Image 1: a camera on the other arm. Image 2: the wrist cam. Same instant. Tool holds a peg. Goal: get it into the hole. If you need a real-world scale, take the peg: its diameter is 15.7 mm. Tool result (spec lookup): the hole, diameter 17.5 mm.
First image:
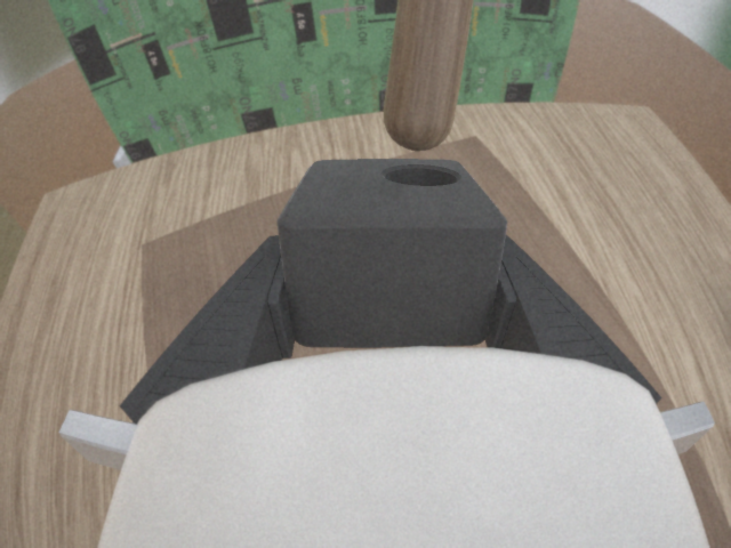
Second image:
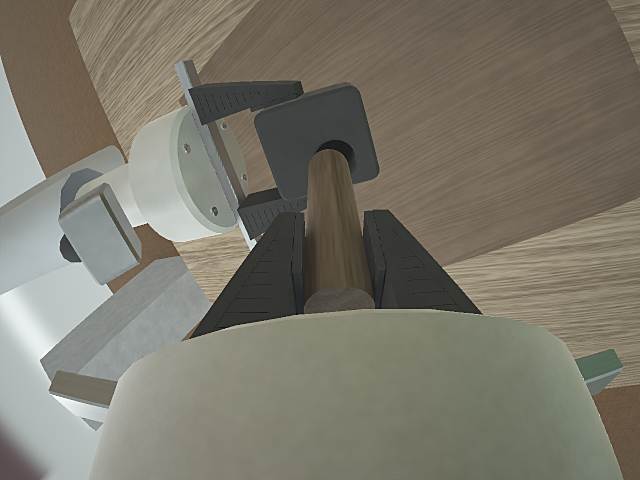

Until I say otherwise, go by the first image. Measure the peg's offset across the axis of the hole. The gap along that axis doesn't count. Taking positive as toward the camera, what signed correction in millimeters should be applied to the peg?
-3.0 mm
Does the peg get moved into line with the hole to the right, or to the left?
right
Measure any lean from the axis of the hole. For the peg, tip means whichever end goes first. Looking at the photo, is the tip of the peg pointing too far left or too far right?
It's pointing too far left.
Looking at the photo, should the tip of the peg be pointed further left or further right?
It should be pointed further right.
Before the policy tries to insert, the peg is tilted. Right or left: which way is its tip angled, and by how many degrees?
Left, 7 degrees
